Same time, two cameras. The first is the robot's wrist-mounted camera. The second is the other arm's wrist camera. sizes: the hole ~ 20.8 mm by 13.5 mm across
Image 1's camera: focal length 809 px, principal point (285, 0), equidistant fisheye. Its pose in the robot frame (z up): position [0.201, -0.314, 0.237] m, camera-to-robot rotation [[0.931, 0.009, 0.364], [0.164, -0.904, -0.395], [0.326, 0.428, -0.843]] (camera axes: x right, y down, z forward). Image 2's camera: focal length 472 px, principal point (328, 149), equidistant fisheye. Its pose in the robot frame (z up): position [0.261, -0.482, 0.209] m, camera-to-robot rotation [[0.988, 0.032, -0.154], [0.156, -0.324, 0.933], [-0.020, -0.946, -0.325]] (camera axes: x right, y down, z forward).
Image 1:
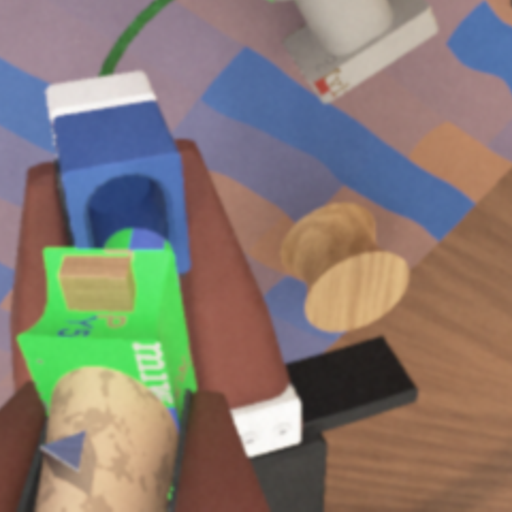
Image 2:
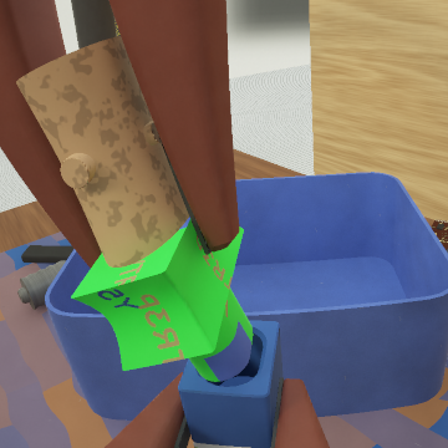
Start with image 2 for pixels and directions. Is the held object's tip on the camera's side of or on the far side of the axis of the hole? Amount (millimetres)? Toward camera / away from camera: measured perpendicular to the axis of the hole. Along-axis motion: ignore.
5.1 mm to the camera's side

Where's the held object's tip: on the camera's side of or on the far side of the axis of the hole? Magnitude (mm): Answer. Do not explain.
5.1 mm to the camera's side

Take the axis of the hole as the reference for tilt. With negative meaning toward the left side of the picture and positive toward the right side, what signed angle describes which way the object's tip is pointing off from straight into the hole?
+20°

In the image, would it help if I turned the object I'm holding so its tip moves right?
No

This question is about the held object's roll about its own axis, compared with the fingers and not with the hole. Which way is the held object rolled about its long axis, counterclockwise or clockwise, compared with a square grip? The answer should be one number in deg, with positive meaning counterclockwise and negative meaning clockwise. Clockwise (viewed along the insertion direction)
2

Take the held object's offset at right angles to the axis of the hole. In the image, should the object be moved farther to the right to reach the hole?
Yes
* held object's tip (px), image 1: (142, 266)
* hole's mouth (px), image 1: (130, 227)
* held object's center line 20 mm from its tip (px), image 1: (127, 357)
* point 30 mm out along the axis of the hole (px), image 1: (172, 352)
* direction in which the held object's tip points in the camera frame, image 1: [-0.01, -0.45, 0.89]
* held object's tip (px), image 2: (228, 351)
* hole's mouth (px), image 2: (232, 353)
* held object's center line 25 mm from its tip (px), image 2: (173, 260)
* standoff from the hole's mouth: 5.0 mm
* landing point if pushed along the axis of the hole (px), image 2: (230, 368)
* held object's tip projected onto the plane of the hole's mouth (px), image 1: (137, 248)

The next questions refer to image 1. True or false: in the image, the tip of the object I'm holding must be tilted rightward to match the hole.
False

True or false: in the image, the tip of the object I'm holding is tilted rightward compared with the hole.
True
